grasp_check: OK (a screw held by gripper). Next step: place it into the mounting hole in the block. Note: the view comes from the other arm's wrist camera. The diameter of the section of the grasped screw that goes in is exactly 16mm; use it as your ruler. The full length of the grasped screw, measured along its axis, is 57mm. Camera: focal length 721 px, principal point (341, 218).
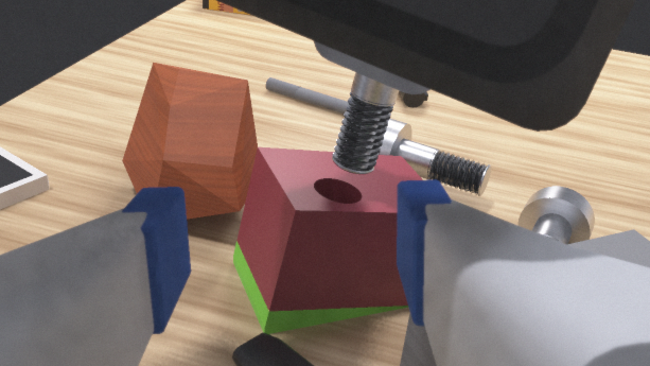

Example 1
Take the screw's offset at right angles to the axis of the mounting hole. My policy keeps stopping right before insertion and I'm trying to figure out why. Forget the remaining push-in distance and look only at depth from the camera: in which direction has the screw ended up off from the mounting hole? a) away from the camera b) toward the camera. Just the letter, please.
a
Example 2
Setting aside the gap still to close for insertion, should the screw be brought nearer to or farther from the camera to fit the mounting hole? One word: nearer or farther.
nearer
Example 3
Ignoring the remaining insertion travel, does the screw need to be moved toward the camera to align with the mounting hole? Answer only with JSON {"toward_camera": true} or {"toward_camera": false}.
{"toward_camera": true}
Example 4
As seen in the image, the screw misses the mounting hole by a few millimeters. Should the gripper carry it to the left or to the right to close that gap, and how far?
To the left, 2.4 mm
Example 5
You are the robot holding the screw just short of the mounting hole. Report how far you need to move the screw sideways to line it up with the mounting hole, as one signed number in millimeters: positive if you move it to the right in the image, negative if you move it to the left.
-2.4 mm
